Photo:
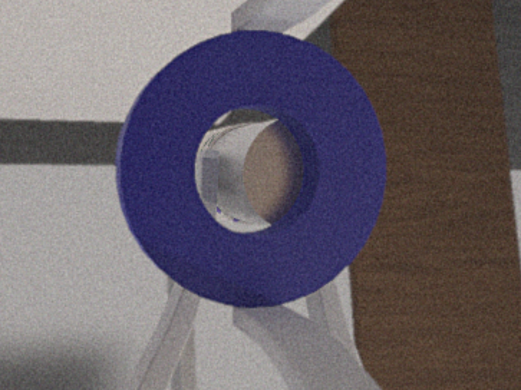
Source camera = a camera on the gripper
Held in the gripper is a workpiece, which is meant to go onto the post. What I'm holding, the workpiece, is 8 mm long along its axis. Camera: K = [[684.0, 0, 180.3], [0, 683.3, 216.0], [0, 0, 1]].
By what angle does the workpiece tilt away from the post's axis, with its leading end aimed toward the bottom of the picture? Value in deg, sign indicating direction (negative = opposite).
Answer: 0

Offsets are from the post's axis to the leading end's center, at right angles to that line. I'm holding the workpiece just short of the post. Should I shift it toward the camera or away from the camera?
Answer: I should shift it away from the camera.

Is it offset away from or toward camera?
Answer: Toward

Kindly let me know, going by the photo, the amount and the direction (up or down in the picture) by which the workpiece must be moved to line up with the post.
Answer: Down, 0.6 mm

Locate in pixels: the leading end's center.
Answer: (245, 170)

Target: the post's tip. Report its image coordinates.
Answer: (298, 173)

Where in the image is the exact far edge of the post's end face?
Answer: (352, 173)

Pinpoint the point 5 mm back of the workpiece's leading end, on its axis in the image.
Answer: (253, 170)

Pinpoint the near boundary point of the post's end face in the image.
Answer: (243, 174)

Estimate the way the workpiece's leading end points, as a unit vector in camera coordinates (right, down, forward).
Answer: [-0.20, -0.06, 0.98]

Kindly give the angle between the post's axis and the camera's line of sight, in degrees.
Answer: 21

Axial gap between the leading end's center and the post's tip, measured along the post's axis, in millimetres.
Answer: 0.7 mm

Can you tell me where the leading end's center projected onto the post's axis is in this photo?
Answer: (300, 174)

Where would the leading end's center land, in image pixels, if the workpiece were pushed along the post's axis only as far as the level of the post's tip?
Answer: (244, 170)
